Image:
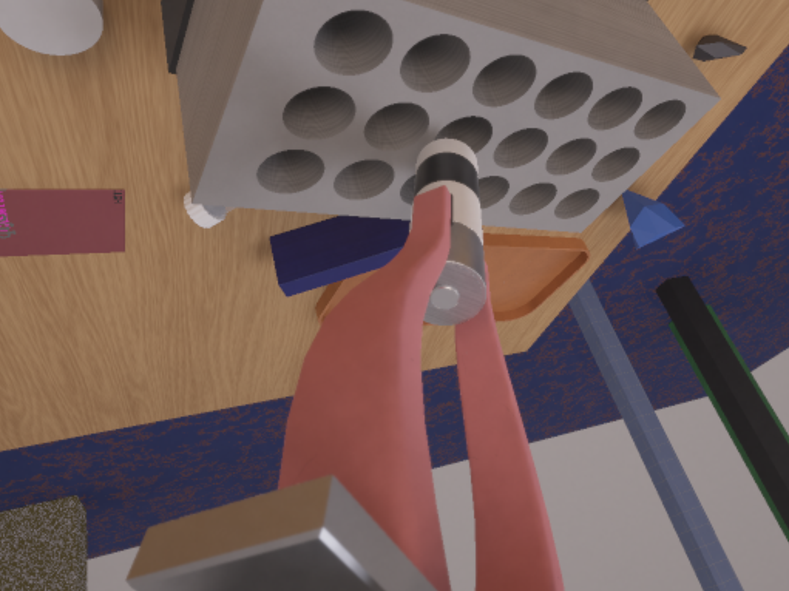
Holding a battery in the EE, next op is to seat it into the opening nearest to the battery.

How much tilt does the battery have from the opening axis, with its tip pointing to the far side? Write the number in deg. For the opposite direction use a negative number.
+28.0
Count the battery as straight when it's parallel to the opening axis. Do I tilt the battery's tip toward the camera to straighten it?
Yes.
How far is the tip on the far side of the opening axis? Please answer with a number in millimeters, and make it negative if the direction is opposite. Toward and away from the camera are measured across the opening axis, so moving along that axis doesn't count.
0.0
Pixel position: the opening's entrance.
(463, 138)
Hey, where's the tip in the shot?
(446, 165)
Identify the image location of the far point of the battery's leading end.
(455, 191)
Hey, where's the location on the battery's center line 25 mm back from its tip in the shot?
(446, 203)
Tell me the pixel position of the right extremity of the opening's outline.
(492, 126)
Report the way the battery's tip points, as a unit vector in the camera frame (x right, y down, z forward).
[0.00, -0.55, 0.83]
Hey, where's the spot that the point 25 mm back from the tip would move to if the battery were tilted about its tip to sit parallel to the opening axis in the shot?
(470, 223)
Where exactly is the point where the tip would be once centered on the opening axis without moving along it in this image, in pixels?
(470, 155)
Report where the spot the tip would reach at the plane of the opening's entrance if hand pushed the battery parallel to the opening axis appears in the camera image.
(440, 148)
